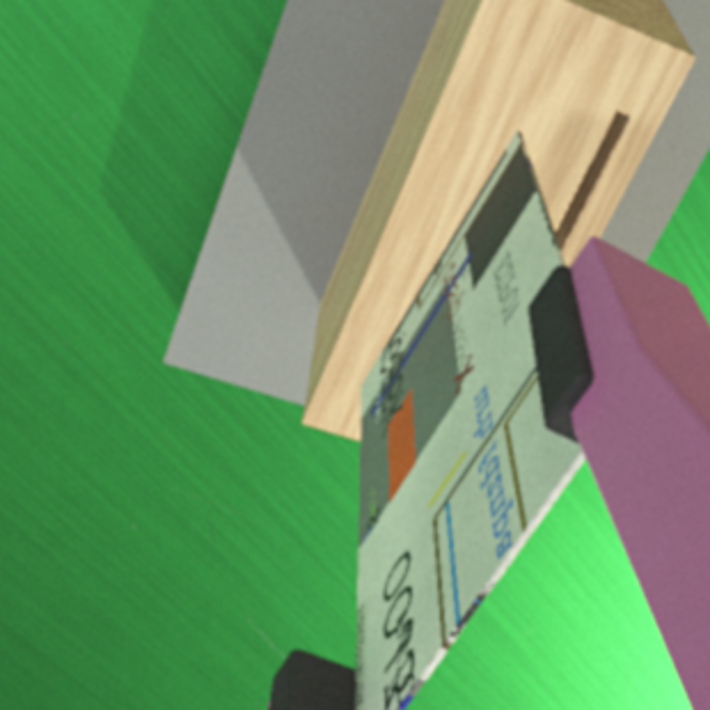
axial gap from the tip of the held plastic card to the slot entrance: 16.2 mm

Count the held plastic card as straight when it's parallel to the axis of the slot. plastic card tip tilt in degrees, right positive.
-3

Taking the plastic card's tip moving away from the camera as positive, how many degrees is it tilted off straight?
4°

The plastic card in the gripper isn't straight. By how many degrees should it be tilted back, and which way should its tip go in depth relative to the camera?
4°, tip toward the camera
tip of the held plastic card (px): [437, 264]
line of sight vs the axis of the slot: 29°
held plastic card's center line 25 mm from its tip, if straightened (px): [438, 343]
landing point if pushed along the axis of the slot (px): [437, 221]
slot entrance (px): [556, 244]
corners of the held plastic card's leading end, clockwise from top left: [512, 136], [517, 139], [369, 380], [364, 378]

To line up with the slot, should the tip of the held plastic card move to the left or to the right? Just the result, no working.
right

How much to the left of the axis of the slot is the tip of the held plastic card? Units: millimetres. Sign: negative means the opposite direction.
+21.4

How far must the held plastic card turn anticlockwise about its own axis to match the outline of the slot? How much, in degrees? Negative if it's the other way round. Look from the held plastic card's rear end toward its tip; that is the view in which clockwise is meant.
+7

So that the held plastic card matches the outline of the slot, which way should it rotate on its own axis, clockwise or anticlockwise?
anticlockwise
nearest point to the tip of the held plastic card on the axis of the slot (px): [565, 288]
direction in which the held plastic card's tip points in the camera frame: [-0.12, -0.48, 0.87]

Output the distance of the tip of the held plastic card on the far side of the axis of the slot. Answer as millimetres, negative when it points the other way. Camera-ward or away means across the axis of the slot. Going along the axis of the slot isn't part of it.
-7.5

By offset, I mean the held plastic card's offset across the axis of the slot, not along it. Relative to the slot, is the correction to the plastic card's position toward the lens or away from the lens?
Away from the lens
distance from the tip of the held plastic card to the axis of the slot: 22.7 mm
